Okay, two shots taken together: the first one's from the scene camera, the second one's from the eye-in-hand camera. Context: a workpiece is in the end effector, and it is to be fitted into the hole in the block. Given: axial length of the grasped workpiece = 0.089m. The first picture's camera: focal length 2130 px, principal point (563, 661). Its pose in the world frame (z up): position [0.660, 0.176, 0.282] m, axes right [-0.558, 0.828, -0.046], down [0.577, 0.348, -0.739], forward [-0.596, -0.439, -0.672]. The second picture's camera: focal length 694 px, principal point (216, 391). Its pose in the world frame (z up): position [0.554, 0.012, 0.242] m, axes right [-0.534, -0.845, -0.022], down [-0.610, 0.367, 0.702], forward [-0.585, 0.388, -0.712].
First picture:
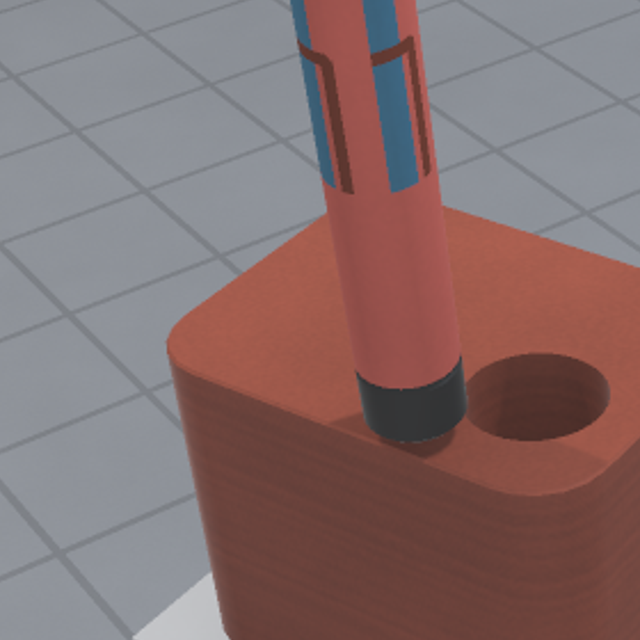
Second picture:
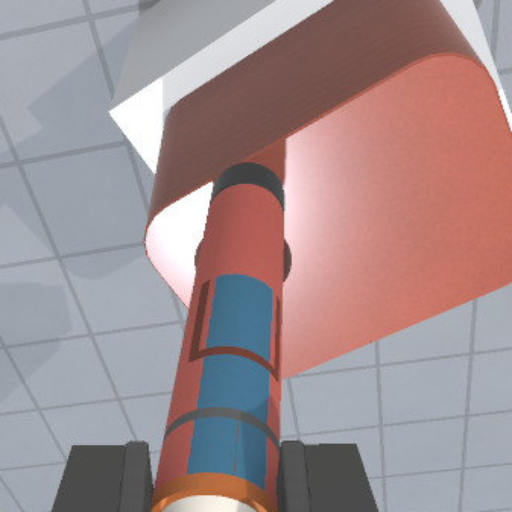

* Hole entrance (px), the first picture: (535, 396)
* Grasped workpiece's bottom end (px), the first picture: (416, 413)
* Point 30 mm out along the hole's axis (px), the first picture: (520, 174)
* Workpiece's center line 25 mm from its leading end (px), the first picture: (389, 238)
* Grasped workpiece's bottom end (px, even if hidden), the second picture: (248, 195)
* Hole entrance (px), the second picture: (243, 262)
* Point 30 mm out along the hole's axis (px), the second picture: (243, 371)
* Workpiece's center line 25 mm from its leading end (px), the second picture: (239, 274)
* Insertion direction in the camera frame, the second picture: [0.02, -0.70, 0.71]
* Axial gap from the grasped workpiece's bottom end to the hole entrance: 2.0 mm
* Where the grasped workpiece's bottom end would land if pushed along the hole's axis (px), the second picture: (248, 189)
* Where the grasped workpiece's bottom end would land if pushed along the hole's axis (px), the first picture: (417, 427)

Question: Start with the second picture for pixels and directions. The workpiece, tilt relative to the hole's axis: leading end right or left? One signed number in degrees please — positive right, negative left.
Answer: 3.3

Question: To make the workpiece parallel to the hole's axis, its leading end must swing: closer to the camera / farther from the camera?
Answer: Closer

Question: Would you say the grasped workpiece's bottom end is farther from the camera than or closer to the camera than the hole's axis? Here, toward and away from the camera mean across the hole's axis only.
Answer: Closer

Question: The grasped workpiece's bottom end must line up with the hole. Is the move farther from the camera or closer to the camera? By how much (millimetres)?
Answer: 15.0 mm farther

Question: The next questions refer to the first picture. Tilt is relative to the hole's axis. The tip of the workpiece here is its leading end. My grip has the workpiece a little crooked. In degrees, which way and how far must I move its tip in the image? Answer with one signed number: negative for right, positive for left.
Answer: 1.6°

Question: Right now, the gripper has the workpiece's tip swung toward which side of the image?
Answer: Right
